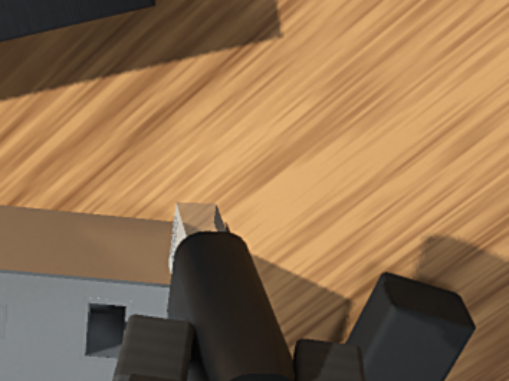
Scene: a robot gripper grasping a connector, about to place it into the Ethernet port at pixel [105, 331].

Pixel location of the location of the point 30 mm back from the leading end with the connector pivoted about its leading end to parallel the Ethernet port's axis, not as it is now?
(196, 336)
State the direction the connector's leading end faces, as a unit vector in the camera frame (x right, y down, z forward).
[-0.17, -0.55, 0.82]
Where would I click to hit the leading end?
(191, 233)
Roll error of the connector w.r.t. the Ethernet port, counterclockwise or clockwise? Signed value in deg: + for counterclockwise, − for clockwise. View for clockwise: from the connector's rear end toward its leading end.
0
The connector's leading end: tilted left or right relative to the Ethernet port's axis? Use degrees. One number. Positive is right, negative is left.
-8
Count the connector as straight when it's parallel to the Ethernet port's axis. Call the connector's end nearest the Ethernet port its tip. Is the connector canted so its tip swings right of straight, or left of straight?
Left
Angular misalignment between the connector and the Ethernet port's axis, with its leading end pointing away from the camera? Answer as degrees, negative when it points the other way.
-1
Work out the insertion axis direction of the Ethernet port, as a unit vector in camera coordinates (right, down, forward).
[-0.03, -0.53, 0.84]
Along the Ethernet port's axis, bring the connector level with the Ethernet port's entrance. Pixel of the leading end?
(190, 209)
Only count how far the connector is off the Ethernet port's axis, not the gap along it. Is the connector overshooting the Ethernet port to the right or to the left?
right
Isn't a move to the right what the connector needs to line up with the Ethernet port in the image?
No
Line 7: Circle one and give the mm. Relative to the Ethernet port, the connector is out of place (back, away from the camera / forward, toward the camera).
Forward, toward the camera, 26.0 mm
